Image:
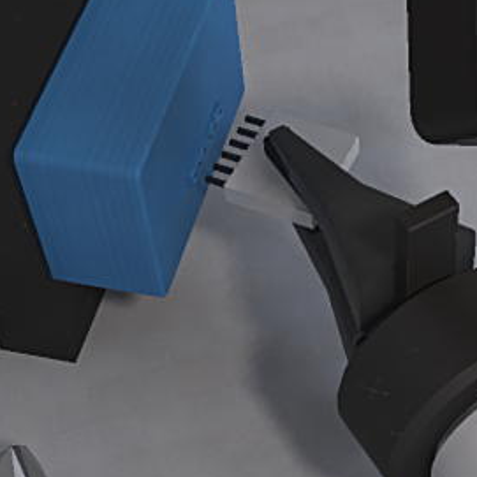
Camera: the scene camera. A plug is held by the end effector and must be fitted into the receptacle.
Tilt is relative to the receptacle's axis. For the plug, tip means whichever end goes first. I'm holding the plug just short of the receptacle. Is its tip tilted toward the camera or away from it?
Away from the camera.
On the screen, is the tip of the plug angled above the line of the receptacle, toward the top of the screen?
Yes
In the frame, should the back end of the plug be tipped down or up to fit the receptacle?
up
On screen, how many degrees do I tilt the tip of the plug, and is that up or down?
8°, down
